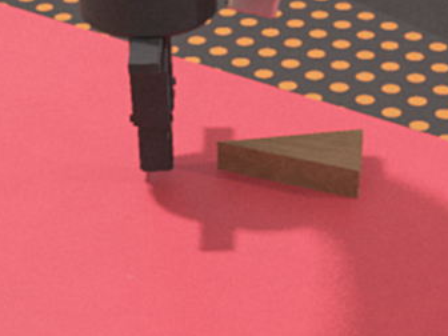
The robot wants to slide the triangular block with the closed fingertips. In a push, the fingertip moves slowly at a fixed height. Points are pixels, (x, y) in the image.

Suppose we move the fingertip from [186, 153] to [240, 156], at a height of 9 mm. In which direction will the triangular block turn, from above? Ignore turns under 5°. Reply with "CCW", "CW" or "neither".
neither
